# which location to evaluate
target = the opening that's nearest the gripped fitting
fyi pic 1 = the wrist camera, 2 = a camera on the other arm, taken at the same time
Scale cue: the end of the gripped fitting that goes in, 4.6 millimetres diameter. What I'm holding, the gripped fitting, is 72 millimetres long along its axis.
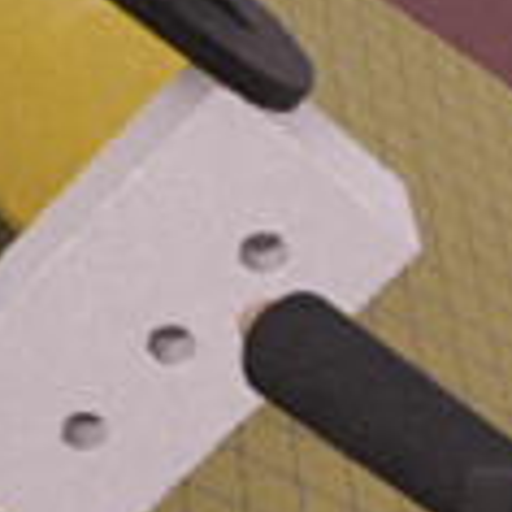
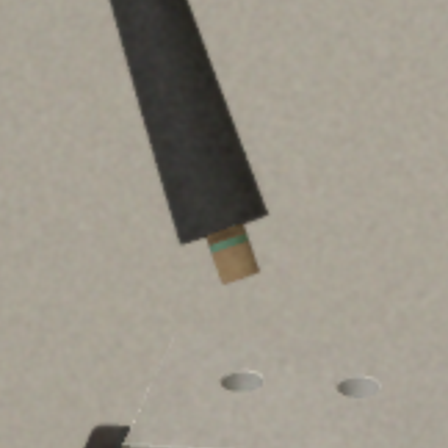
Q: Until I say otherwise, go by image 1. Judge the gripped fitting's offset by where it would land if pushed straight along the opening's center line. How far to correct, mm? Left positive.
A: -1 mm
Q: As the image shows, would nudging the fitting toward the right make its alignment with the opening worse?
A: No
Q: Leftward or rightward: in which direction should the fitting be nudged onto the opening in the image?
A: Rightward
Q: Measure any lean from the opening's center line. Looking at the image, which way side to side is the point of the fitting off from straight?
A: Left
